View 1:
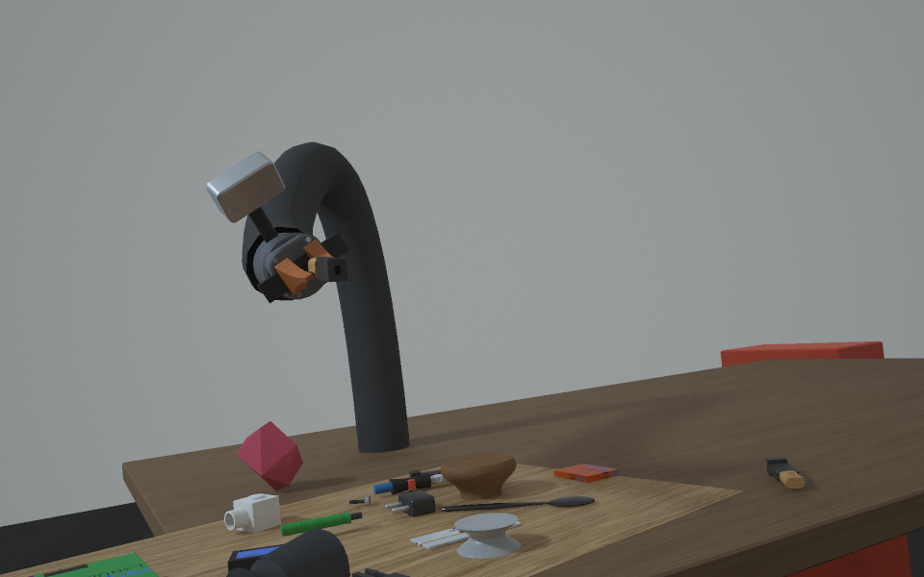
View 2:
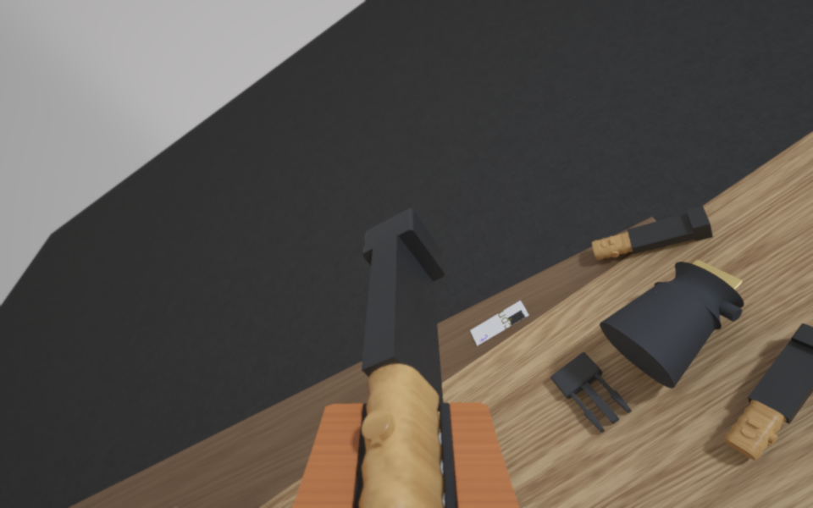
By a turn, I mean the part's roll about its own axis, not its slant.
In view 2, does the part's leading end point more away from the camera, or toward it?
away
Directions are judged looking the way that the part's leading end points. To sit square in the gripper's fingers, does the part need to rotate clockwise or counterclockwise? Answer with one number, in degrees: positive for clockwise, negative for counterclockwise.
+30
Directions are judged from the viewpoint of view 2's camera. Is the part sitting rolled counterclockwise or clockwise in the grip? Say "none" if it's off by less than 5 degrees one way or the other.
counterclockwise
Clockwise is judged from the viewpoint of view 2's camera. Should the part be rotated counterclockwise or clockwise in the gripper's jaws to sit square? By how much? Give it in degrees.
clockwise, 30 degrees
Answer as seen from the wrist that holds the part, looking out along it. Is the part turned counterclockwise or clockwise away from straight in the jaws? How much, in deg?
counterclockwise, 30 degrees
